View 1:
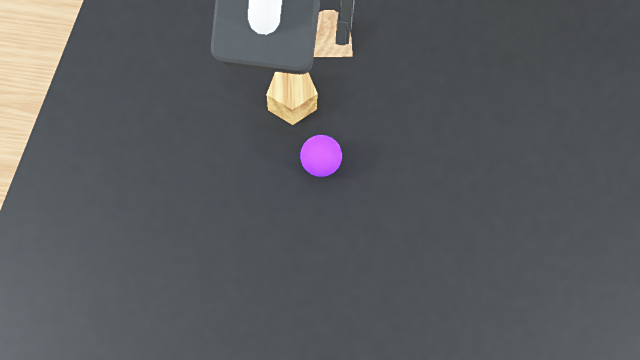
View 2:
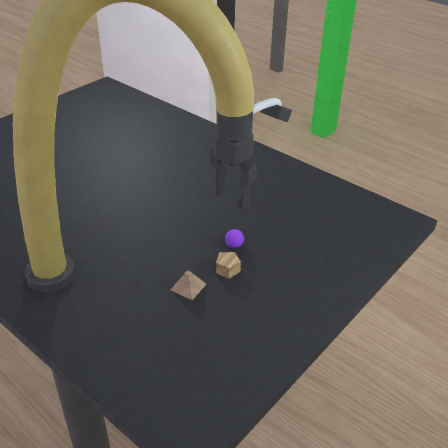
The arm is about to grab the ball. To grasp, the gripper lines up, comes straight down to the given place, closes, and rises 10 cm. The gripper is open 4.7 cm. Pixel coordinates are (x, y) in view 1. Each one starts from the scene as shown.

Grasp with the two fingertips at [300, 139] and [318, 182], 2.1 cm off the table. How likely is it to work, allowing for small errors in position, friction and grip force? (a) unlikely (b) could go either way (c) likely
c

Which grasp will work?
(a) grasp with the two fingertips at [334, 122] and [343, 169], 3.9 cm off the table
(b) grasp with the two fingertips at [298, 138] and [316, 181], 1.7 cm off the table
(b)
